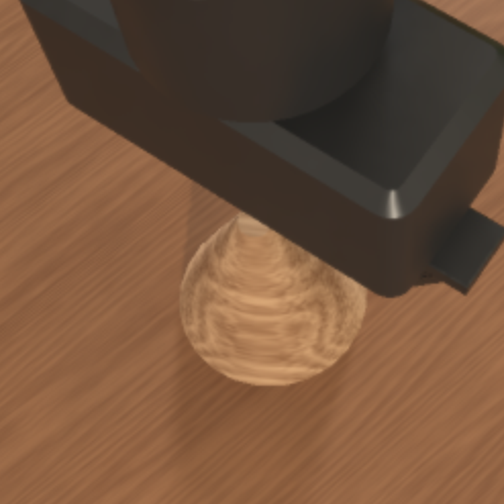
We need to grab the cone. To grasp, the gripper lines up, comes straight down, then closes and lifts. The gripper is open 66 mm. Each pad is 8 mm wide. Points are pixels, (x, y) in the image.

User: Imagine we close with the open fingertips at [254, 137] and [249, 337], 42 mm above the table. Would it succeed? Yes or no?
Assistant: Yes
